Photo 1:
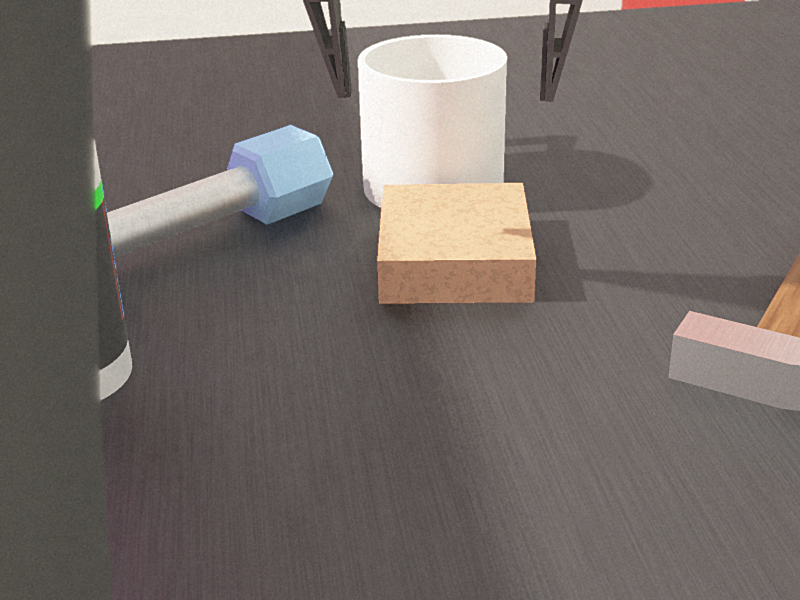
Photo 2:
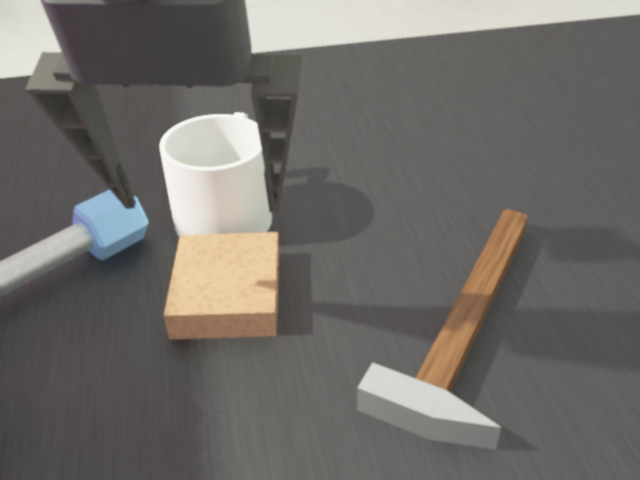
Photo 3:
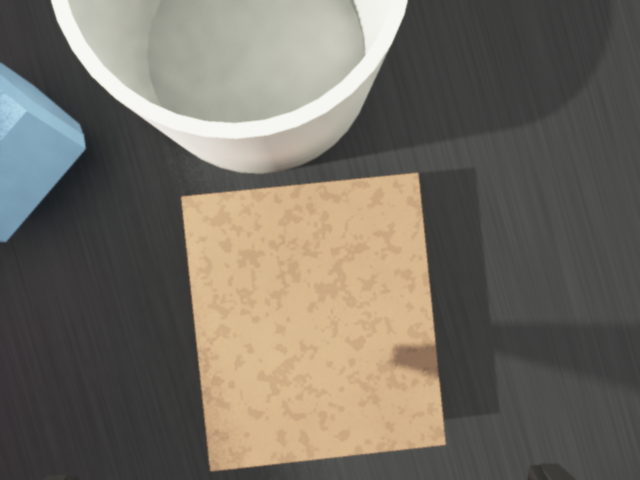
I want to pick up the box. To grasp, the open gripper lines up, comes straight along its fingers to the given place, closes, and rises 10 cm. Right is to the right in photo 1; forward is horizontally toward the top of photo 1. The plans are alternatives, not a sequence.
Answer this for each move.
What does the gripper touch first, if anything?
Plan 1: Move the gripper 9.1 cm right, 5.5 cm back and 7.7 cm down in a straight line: Nothing
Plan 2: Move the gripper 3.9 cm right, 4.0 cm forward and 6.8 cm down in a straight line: Nothing
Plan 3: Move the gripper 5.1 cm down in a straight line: Nothing
